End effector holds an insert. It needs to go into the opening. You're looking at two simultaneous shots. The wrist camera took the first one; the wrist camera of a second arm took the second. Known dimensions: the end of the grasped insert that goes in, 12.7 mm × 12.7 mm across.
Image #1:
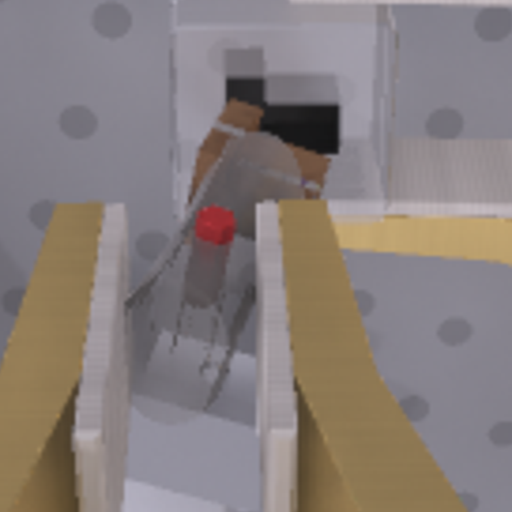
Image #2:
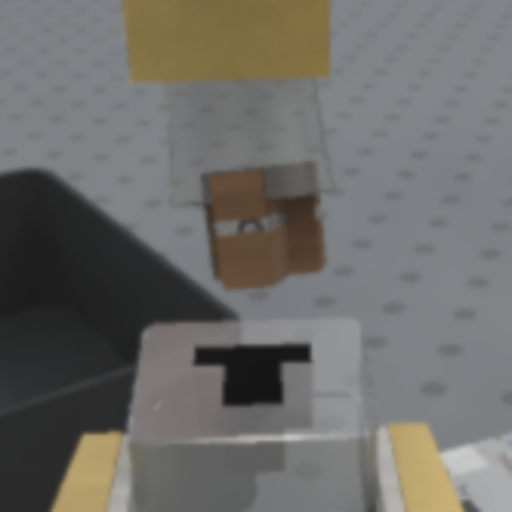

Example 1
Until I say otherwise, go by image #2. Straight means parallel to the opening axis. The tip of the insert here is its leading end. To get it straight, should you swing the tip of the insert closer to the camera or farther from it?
farther

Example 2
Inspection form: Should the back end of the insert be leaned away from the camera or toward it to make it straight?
The back end should be leaned 18° toward the camera.

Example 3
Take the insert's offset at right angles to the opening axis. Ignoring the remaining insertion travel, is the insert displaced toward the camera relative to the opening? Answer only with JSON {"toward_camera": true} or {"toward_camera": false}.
{"toward_camera": false}

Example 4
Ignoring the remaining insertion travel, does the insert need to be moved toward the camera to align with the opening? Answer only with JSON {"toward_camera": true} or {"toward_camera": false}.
{"toward_camera": true}

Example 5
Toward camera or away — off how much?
1.5 mm away from the camera.

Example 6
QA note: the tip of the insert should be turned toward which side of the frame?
Left

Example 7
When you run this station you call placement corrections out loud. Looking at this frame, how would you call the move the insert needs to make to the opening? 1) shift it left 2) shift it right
1

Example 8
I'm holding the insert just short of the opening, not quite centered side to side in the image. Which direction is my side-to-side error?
Rightward.

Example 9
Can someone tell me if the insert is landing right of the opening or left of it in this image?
It's landing right of it.
